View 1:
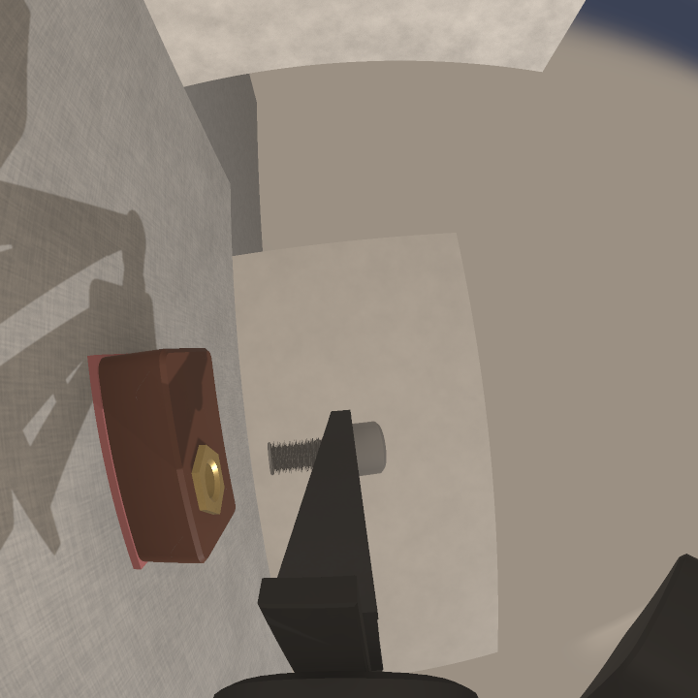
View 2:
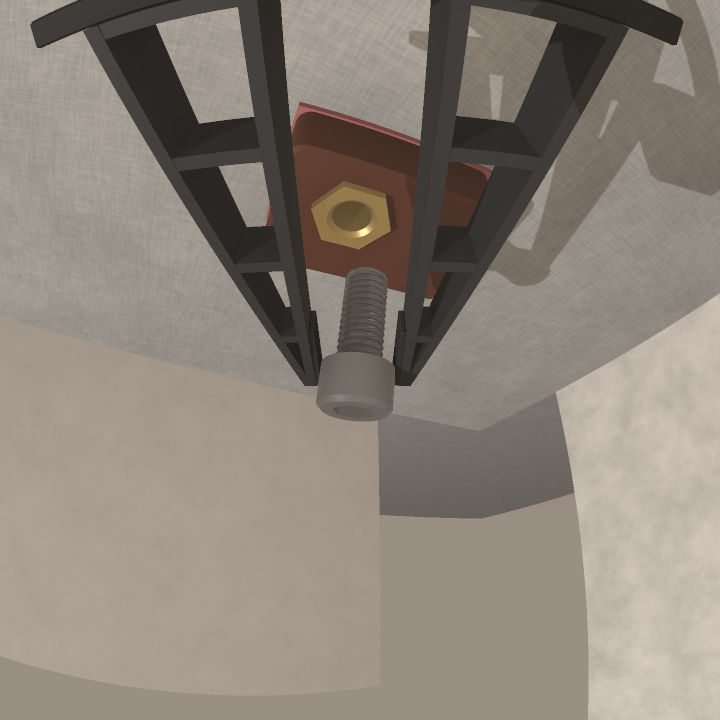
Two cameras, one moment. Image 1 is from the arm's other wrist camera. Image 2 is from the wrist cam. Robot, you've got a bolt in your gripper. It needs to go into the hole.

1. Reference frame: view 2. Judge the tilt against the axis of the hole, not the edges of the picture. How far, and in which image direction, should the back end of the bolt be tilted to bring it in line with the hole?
5° to the right
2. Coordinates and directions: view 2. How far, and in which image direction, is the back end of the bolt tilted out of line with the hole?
5° to the left
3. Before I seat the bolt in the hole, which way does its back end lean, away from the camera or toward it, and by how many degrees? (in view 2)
Away from the camera, by 6 degrees.
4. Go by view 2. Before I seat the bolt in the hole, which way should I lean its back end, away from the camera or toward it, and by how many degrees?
Toward the camera, by 6 degrees.
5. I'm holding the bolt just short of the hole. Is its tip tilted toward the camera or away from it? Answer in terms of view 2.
Toward the camera.
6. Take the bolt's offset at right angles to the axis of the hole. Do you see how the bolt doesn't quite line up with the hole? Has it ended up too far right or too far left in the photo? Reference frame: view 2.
It's ended up too far right.
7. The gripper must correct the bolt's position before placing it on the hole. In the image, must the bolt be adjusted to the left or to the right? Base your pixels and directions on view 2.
To the left
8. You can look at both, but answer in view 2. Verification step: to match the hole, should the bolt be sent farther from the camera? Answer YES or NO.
NO
